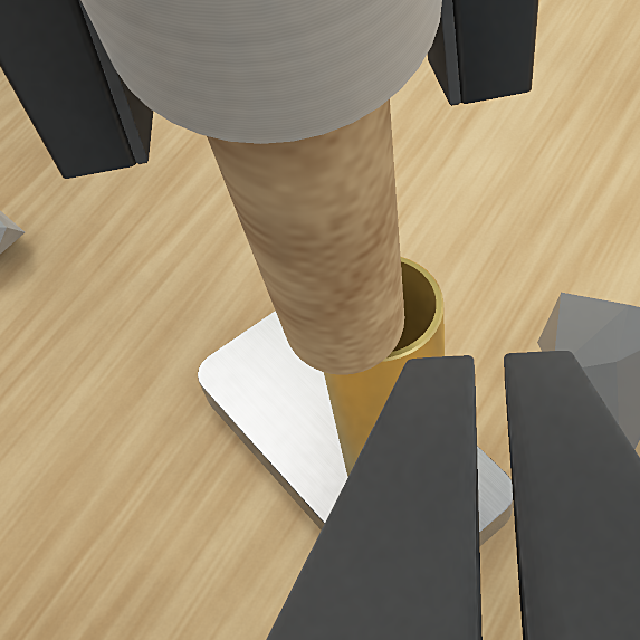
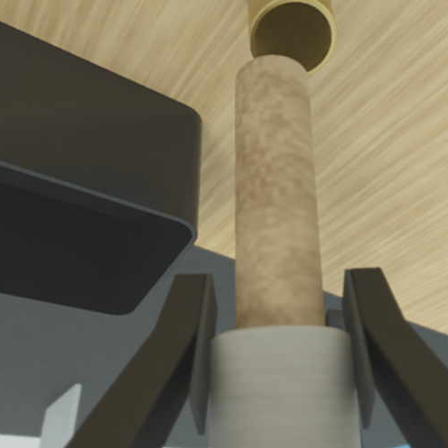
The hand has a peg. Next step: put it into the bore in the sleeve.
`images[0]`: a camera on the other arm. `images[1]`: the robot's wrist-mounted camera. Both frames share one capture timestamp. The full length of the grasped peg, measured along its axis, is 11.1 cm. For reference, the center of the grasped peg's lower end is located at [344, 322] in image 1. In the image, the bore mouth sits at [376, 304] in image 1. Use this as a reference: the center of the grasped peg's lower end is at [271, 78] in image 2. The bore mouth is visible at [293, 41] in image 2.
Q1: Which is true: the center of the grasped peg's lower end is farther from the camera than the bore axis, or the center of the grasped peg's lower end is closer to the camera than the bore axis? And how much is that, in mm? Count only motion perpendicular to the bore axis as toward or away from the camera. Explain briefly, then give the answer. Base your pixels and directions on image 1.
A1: Image 1: leading end at [344, 322], bore at [376, 304]
Image 2: leading end at [271, 78], bore at [293, 41]
Let g be the gap along the axis, d the offset away from image 1's camera, and s the offset to the right in image 1
s ≈ -6.2 mm
In image 1 it looks -2.5 mm out along the axis: 0.6 g + 0.8 d + 0.02 s = -2.5
In image 2 it looks 8.5 mm out along the axis: 0.54 g - 0.83 d + 0.14 s = 8.5
Solving: g = 5.9 mm, d = -7.4 mm
Final answer: 7.4 mm closer
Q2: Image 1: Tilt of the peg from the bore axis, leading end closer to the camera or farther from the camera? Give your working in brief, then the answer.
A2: If it were straight, the peg would be seen about 36° from end-on
It's seen about 24° from end-on
Its tail end leans 36 - 24 = 12° closer to the camera, so its leading end points farther from the camera
Final answer: Farther
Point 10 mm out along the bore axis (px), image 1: [372, 270]
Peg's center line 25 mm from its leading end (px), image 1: [329, 254]
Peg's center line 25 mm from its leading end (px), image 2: [274, 152]
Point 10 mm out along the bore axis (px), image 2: [295, 63]
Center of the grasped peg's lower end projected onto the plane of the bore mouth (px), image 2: [270, 65]
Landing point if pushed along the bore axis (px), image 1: [348, 341]
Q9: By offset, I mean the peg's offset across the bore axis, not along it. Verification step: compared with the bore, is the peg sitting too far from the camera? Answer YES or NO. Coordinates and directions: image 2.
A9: YES
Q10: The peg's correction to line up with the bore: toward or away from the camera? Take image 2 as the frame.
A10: Toward
